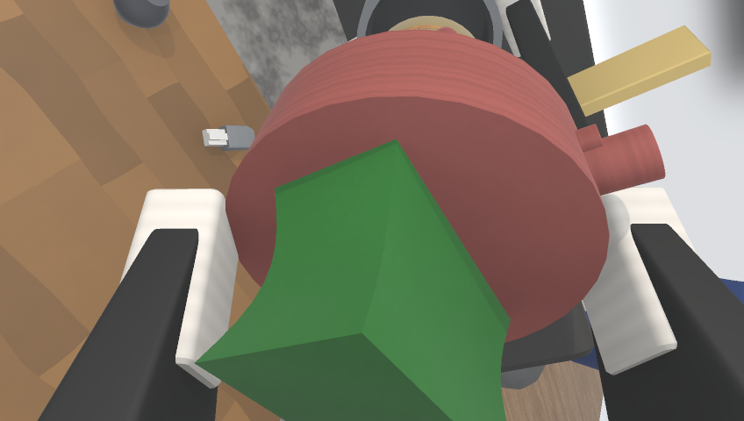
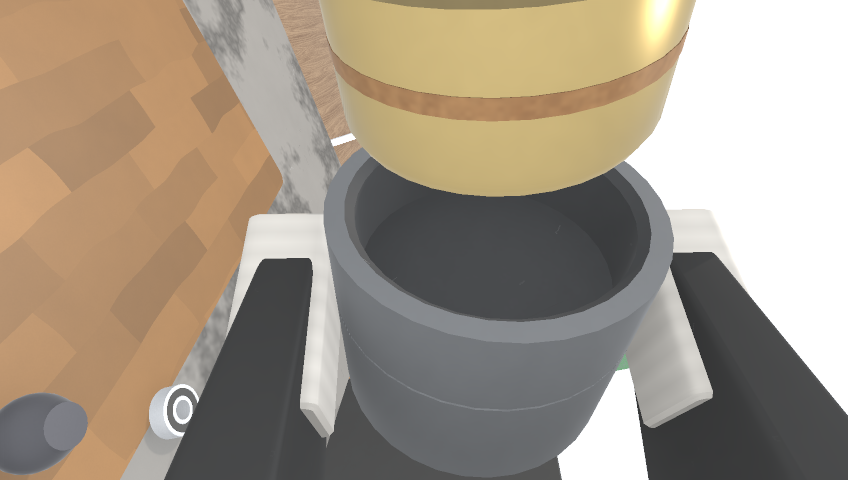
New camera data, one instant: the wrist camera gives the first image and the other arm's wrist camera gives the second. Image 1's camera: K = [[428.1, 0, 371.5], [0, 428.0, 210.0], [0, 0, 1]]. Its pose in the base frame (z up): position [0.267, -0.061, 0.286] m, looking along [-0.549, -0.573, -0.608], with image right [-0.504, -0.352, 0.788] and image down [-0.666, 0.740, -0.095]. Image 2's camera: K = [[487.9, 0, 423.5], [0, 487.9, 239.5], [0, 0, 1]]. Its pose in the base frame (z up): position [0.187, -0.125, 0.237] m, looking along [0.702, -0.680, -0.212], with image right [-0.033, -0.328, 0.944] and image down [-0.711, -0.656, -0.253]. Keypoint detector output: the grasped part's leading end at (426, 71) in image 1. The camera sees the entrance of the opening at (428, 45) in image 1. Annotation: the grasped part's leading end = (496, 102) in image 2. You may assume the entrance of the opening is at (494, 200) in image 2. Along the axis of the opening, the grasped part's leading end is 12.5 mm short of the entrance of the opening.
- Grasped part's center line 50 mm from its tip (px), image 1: (409, 220)
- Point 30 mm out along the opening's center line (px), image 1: (432, 96)
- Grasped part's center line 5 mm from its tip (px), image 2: (498, 48)
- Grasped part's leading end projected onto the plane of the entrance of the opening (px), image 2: (482, 209)
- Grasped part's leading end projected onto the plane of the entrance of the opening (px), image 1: (425, 53)
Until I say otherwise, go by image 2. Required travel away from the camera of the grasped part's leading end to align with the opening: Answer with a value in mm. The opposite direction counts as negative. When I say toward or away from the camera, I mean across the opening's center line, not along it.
1.7
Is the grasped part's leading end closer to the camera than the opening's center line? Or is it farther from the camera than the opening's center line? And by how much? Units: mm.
Closer, 1.7 mm
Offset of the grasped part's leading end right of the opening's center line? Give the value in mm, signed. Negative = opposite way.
-1.1
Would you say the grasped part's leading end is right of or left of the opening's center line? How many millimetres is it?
Left, 1.1 mm
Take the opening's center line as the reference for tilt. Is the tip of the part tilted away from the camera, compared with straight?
Yes
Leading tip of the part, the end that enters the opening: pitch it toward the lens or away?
Toward the lens
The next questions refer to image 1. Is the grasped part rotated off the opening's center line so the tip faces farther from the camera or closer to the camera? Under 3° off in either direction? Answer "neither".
Closer
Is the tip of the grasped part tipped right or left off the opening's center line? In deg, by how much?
Right, 4.7°
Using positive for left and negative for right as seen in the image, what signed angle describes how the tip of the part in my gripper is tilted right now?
-4.7°
